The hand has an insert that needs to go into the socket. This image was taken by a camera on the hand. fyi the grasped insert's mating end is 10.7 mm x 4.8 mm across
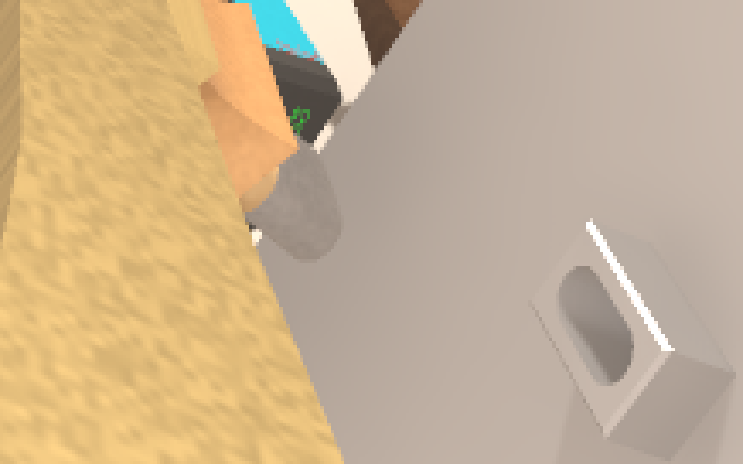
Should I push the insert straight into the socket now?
Not yet. Swing the insert's rear end 14 degrees down in the image and 7 degrees farther from the camera, pivoting on its tip. Turn it 4 degrees counterclockwise, as seen from its rear end. Move the insert 0.8 mm down in the image and 1.4 mm closer to the camera. Then slide it straight in.
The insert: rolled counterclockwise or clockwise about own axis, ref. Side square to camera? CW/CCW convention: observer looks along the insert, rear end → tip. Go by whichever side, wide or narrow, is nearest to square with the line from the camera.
clockwise
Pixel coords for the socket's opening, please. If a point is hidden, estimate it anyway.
[593, 324]
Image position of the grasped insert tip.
[309, 206]
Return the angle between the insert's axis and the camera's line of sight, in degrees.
52 degrees
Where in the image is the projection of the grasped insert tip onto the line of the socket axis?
[315, 220]
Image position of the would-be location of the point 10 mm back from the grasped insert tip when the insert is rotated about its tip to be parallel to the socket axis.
[196, 164]
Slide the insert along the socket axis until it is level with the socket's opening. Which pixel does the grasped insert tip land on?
[585, 309]
